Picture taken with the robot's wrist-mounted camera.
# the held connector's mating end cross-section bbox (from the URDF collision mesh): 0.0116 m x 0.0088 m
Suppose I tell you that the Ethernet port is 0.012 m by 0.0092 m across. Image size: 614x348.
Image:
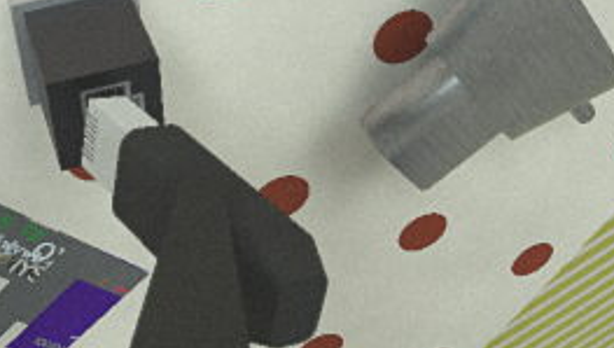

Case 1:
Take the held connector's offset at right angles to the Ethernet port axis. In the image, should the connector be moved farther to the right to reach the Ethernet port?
Yes

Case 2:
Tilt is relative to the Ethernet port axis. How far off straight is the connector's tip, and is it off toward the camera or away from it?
9°, away from the camera

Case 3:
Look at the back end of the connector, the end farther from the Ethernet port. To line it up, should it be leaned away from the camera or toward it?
Away

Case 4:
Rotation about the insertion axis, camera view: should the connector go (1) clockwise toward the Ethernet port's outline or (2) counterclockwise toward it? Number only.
2

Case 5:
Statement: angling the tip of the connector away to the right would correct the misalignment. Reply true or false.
true

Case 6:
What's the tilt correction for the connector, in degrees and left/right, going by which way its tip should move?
16° right

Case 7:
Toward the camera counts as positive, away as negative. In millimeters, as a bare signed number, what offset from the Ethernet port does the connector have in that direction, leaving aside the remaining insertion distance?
3.6
